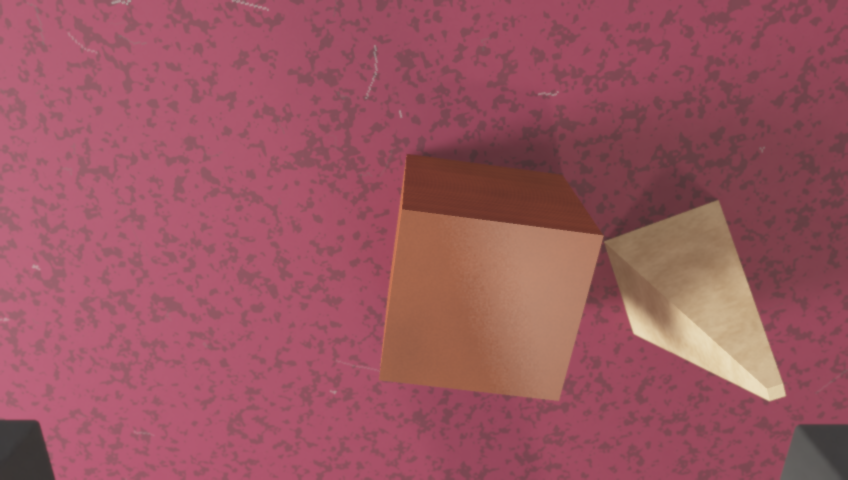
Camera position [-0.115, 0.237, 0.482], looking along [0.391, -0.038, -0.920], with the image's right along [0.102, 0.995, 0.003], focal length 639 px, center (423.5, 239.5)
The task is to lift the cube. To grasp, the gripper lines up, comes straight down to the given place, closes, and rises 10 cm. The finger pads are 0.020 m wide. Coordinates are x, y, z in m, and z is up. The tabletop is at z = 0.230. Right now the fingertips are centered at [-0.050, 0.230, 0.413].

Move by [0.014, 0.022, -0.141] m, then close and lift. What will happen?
It's held firmly, and lifts cleanly.

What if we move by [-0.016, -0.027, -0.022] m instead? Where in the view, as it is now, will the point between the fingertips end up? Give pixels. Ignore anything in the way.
[244, 318]

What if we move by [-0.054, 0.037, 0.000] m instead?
[712, 53]

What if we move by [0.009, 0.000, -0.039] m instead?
[424, 370]

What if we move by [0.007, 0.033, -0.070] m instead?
[559, 278]
